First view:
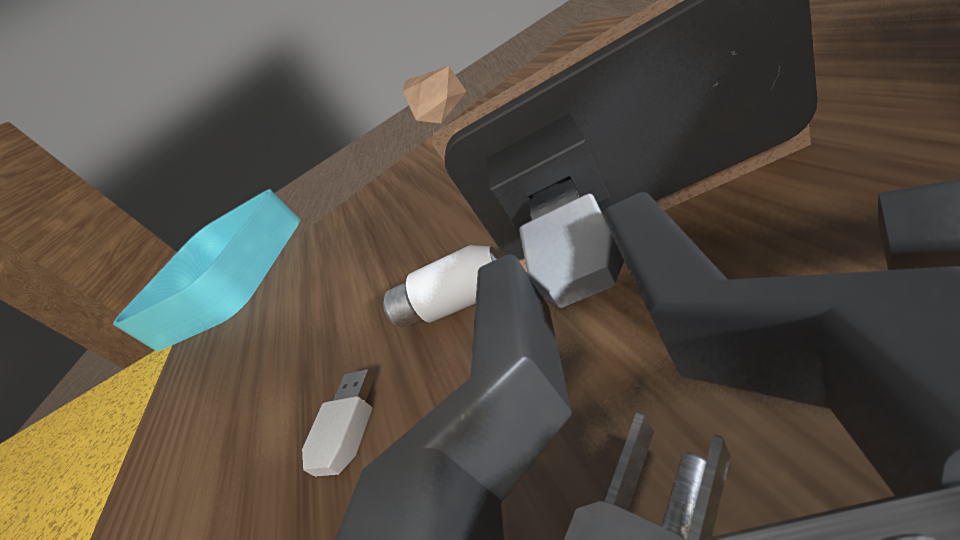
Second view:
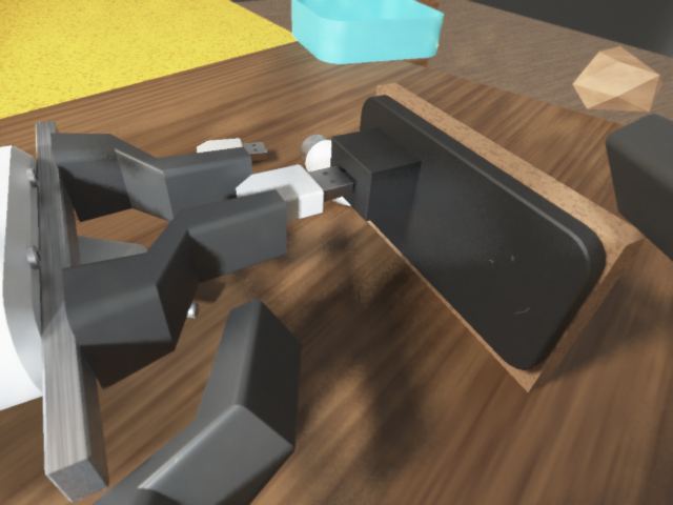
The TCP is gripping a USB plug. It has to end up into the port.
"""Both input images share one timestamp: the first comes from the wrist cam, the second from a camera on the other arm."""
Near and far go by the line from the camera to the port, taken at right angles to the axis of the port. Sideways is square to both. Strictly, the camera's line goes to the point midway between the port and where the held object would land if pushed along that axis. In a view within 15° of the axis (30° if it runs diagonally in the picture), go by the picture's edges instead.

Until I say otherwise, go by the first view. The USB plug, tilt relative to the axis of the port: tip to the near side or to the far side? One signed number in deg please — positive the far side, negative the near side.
0

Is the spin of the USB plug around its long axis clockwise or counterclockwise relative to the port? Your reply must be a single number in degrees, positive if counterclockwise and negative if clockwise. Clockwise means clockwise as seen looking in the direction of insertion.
0

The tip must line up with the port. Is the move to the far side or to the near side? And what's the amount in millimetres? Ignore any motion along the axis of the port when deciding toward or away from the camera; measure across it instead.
0 mm
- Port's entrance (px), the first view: (551, 193)
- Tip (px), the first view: (551, 196)
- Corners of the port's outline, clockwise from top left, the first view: (525, 197), (569, 175), (577, 190), (533, 211)
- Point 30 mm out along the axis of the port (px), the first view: (575, 268)
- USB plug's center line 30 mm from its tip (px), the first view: (577, 272)
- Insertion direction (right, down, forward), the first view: [-0.03, -0.61, 0.79]
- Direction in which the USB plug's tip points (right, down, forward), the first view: [-0.03, -0.61, 0.79]
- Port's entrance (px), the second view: (347, 178)
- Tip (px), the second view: (344, 179)
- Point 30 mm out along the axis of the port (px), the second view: (261, 199)
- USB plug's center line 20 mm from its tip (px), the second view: (288, 193)
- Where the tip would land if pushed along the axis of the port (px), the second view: (347, 178)
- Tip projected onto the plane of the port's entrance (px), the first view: (551, 194)
